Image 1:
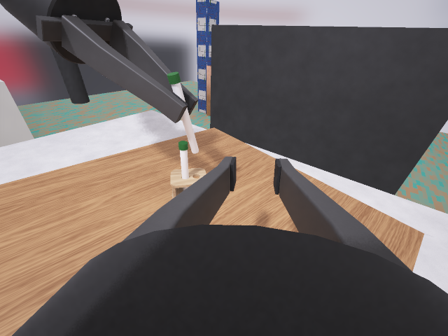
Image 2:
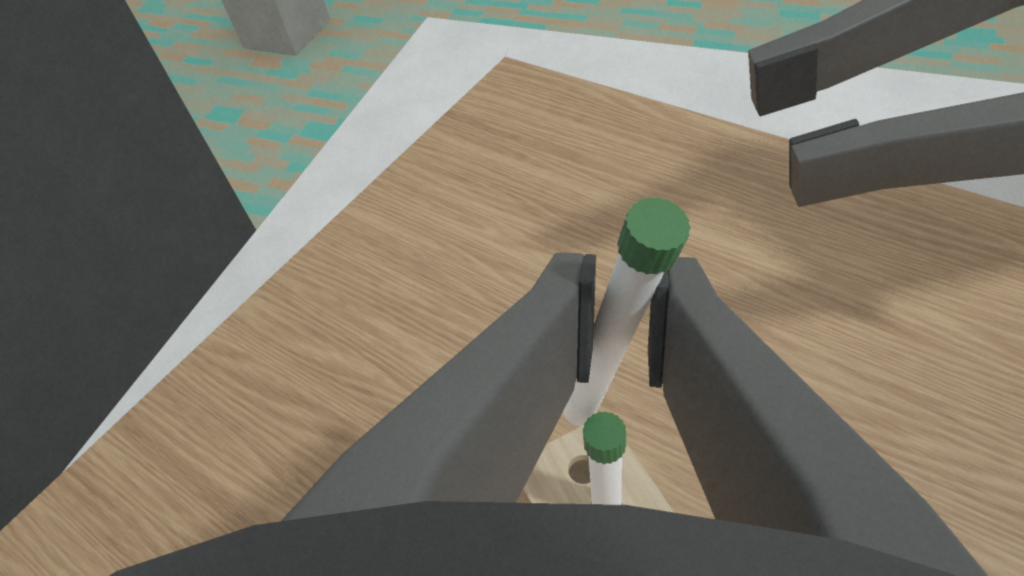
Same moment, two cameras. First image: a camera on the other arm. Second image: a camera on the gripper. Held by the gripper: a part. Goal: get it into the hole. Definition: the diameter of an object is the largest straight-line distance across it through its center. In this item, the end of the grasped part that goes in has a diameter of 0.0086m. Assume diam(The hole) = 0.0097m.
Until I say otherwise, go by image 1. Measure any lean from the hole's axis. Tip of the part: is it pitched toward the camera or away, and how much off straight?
Away, 6°

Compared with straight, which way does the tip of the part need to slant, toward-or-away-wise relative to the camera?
Toward the camera

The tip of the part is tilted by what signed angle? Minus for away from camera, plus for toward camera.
-6°

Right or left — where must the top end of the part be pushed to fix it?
It must be pushed to the right.

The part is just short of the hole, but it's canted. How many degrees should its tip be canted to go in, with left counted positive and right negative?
+12°

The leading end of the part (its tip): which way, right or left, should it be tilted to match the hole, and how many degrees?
Left, 12°
